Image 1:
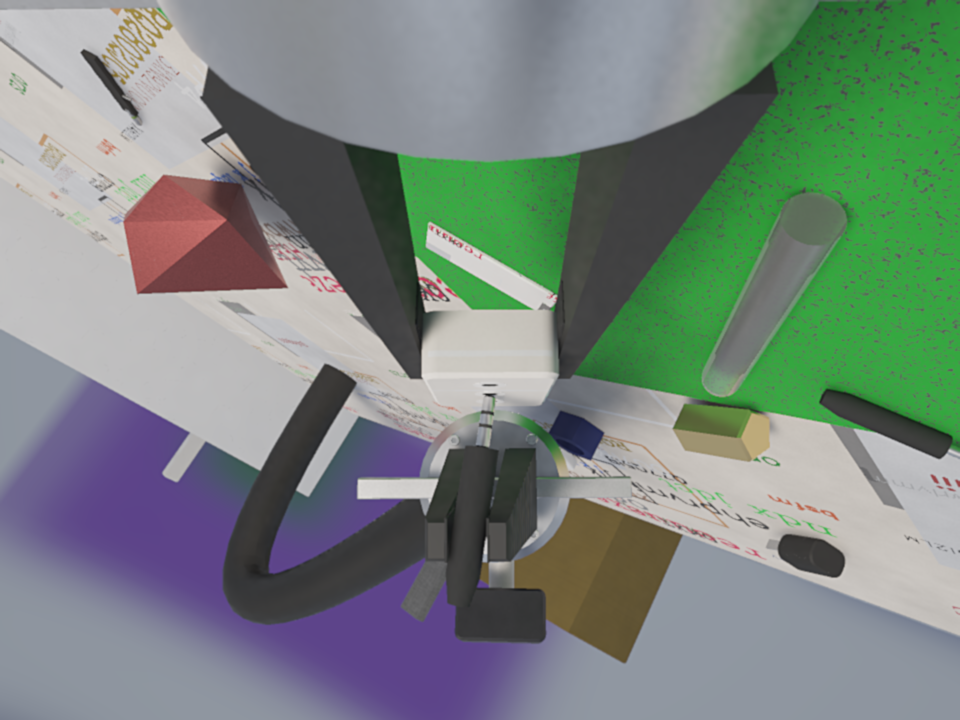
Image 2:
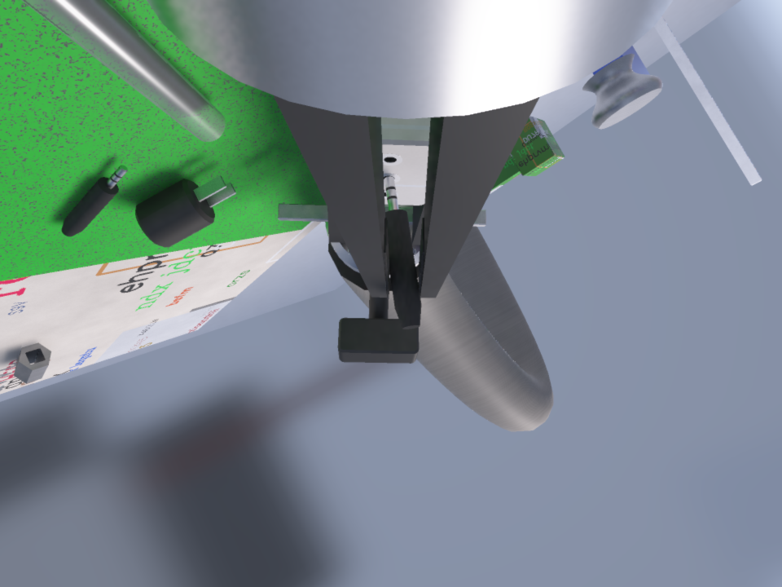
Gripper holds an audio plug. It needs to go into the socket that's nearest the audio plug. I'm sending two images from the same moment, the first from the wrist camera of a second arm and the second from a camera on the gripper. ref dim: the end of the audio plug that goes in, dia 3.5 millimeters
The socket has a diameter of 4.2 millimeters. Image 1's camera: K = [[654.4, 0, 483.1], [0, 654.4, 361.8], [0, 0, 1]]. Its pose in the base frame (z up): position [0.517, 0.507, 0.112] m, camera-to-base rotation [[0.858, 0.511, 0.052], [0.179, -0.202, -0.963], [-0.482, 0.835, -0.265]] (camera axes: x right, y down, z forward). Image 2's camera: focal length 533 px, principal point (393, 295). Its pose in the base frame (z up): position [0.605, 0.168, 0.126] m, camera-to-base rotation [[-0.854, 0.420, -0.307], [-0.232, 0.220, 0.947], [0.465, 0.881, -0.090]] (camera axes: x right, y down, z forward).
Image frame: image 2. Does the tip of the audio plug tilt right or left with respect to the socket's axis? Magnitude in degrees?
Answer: 8.8° left
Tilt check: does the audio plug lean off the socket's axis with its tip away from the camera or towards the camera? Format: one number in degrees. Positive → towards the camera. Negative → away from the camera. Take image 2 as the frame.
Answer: -0.7
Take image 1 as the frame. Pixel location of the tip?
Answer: (490, 395)
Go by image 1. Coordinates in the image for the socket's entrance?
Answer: (490, 393)
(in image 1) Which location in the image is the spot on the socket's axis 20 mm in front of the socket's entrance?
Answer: (490, 470)
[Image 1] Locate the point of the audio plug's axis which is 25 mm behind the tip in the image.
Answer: (475, 490)
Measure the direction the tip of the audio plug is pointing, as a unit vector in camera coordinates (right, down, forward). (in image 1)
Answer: [0.15, -0.97, 0.18]
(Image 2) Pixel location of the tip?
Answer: (388, 177)
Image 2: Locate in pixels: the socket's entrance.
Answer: (388, 178)
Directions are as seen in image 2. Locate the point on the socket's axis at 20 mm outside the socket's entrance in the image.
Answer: (387, 232)
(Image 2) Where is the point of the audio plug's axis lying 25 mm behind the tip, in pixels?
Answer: (398, 244)
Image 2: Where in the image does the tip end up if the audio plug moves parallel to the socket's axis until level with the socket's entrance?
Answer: (388, 176)
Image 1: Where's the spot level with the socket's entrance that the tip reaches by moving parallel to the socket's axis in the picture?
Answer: (490, 394)
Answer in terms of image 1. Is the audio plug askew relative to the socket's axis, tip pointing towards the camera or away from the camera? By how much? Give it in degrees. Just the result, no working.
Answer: 1.0° towards
